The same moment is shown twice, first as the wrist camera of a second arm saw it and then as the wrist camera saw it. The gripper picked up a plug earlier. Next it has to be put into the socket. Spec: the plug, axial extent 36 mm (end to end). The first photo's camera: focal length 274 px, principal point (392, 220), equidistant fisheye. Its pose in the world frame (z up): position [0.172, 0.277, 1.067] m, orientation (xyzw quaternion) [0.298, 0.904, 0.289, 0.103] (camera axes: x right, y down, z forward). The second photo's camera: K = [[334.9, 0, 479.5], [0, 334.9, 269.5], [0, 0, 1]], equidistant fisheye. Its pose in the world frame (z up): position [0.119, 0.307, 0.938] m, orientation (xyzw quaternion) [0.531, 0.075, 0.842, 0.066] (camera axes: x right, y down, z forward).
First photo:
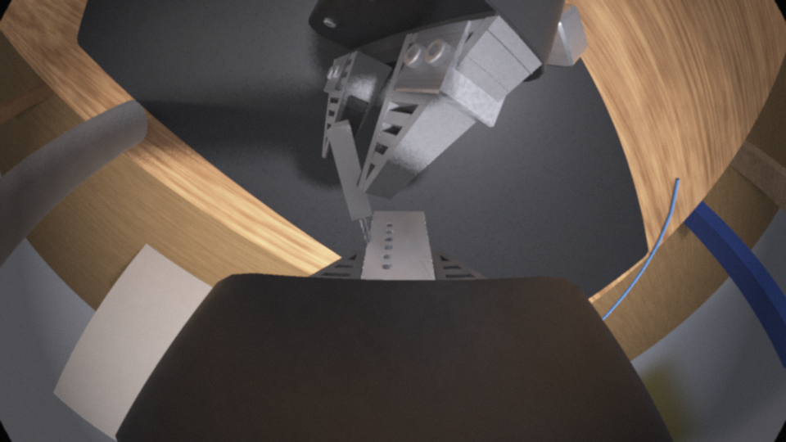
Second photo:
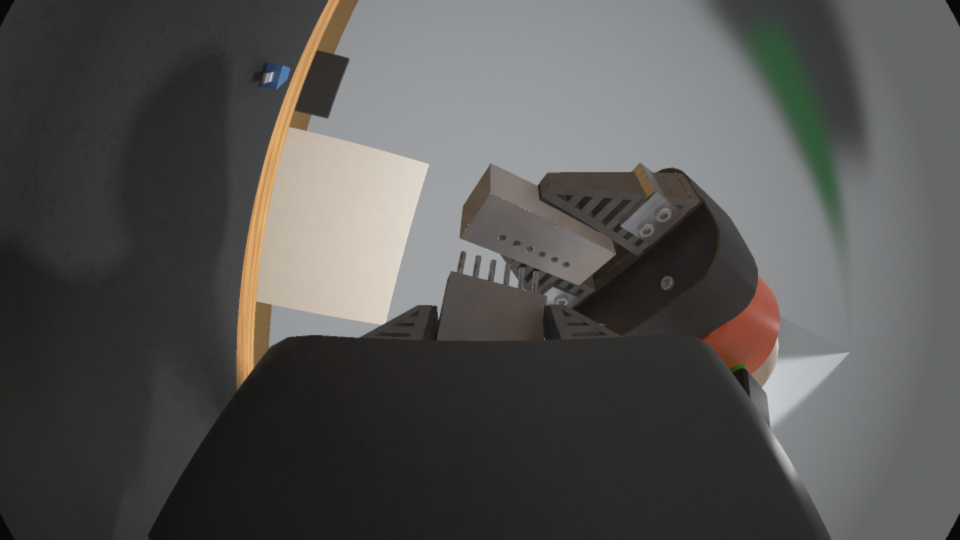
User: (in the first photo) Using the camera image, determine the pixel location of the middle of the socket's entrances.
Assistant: (388, 242)

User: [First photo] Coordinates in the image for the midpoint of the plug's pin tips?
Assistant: (365, 224)

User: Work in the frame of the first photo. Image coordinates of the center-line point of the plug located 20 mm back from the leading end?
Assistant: (351, 170)

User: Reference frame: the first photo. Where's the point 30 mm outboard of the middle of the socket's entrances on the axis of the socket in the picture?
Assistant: (387, 151)

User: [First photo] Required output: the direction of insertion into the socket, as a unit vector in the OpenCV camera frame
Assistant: [0.00, 0.89, 0.45]

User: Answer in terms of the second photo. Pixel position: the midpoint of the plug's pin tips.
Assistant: (500, 262)

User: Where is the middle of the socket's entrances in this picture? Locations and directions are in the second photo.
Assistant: (536, 252)

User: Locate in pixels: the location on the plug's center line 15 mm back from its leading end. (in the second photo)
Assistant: (495, 304)

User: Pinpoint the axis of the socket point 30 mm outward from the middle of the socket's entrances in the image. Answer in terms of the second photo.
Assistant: (543, 333)

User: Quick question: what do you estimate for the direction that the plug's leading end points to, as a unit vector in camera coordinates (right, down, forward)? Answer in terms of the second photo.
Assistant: [0.14, -0.86, 0.50]

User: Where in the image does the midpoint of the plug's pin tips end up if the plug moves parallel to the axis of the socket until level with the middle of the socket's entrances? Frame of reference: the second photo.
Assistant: (500, 257)

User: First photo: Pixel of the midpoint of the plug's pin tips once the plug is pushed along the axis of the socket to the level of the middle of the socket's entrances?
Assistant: (366, 229)

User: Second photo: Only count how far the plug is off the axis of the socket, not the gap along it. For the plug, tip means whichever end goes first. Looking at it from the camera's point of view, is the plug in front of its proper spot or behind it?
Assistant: behind

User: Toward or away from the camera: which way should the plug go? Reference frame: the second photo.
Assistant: Toward the camera

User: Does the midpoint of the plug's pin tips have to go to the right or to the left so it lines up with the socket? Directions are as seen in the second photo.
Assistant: right

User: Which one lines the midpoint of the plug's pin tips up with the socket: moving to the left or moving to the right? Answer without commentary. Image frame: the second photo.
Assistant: right

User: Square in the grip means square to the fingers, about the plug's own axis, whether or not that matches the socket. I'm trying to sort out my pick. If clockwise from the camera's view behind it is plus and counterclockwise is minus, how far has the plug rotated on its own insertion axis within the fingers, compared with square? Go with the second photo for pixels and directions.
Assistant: 17°

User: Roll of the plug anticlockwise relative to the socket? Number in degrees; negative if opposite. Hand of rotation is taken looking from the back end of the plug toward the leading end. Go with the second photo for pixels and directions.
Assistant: 11

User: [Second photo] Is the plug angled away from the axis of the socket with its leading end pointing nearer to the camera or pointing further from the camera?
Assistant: nearer

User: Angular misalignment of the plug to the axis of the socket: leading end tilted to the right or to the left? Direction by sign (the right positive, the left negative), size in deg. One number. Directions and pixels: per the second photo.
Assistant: 7

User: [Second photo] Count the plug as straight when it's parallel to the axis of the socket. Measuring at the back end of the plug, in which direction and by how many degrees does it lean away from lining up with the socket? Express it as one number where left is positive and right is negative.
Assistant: +7°

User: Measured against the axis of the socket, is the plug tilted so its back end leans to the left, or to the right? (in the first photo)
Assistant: left

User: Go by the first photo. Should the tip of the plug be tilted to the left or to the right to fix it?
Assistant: The tip should be tilted to the left.

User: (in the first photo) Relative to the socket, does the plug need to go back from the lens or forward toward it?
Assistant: Forward toward the lens, 9.4 mm.

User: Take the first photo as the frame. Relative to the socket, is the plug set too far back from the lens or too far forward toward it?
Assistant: Too far back from the lens, 9.4 mm.
